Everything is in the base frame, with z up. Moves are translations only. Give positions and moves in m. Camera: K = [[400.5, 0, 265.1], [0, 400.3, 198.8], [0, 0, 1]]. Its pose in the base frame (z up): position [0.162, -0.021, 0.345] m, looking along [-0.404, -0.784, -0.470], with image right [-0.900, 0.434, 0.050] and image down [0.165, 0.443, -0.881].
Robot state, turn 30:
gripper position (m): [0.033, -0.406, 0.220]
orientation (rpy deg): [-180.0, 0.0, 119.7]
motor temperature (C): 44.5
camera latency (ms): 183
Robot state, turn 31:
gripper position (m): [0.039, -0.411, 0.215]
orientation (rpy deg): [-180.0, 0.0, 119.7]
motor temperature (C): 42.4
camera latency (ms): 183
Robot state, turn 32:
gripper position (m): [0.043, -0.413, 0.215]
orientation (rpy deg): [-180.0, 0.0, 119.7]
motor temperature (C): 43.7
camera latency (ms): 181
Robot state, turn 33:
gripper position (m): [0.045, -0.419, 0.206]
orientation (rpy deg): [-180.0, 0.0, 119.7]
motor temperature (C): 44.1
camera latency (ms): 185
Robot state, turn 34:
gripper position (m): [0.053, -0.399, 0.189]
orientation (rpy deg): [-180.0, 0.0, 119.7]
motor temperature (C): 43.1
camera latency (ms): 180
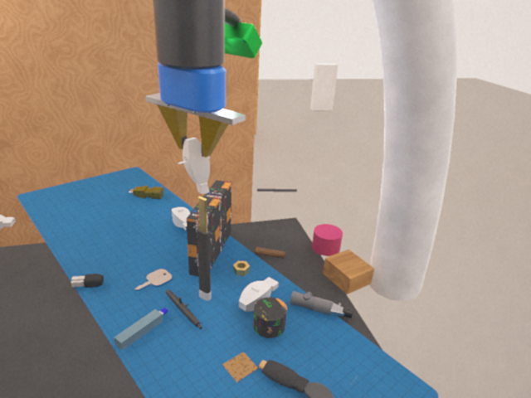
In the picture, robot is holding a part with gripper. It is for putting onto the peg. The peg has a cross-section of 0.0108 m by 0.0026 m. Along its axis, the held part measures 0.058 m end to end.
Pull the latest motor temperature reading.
43.1 C
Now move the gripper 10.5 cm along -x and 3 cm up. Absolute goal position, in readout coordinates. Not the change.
[-0.052, -0.399, 0.219]
